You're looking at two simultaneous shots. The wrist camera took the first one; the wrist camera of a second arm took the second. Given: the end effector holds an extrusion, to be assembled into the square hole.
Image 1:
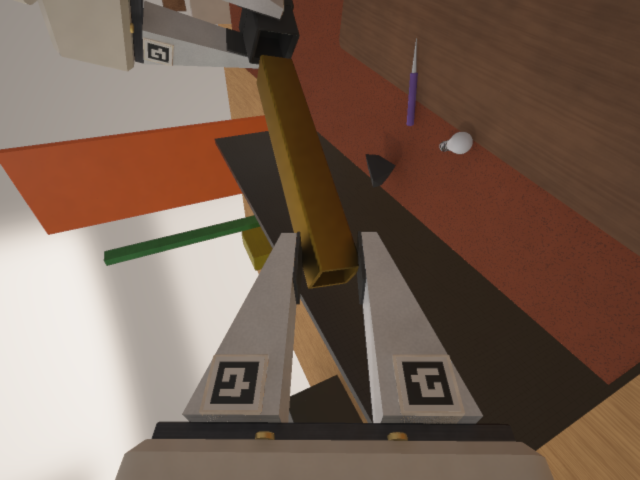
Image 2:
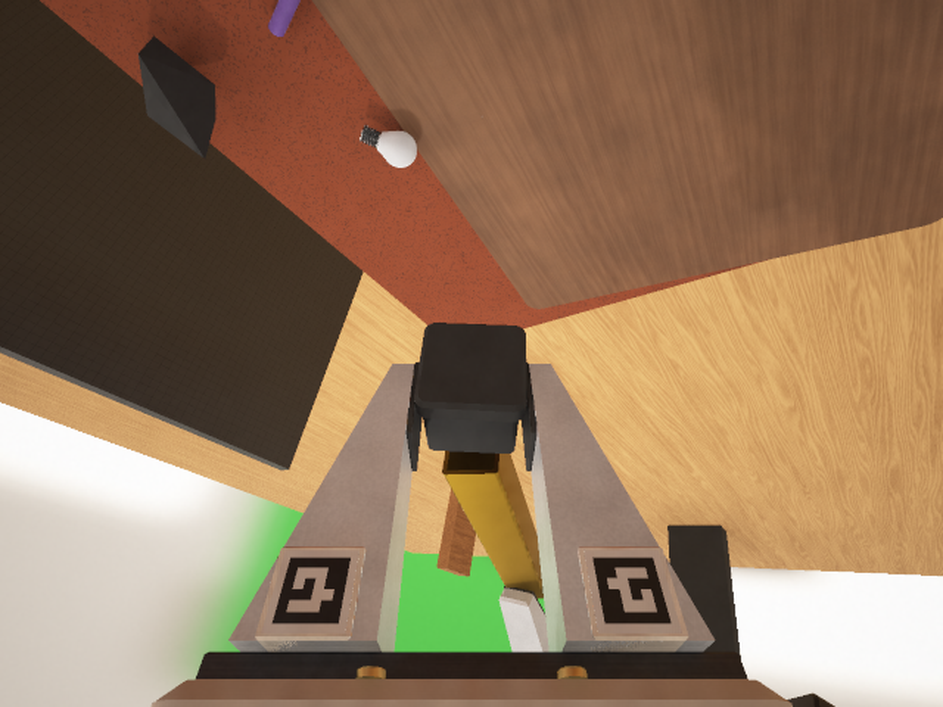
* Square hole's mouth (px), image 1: (273, 49)
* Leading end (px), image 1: (274, 72)
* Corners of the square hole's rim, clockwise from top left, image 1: (261, 32), (293, 37), (284, 63), (254, 60)
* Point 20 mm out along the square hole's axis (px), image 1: (280, 75)
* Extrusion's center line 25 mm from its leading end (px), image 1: (282, 99)
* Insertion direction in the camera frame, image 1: [-0.24, -0.95, 0.20]
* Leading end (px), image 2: (472, 448)
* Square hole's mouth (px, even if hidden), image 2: (473, 414)
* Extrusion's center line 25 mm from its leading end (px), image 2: (486, 482)
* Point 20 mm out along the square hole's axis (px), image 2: (473, 442)
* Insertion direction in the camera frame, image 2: [-0.01, -0.62, -0.79]
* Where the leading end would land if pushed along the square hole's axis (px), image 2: (472, 423)
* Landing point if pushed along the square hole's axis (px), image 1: (268, 48)

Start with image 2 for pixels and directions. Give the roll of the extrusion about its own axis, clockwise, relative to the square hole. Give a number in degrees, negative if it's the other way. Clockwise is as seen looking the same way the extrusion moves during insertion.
-2.2

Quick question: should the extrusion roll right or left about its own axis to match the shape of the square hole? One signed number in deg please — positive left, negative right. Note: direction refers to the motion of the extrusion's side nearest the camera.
-2.2

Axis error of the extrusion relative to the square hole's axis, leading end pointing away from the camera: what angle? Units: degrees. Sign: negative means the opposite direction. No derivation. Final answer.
5.4

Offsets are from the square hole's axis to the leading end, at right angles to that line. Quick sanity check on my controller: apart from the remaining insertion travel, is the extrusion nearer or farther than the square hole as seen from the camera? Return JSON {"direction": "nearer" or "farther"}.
{"direction": "nearer"}

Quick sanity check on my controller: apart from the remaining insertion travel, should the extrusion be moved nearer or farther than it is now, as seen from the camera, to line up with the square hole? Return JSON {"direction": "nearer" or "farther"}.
{"direction": "farther"}

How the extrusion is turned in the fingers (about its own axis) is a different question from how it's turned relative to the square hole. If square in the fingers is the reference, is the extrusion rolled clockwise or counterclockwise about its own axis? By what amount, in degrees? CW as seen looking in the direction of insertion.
Clockwise, 19.1 deg

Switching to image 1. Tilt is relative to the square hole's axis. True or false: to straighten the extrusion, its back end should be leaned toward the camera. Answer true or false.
false

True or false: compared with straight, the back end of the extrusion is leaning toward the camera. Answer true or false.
true
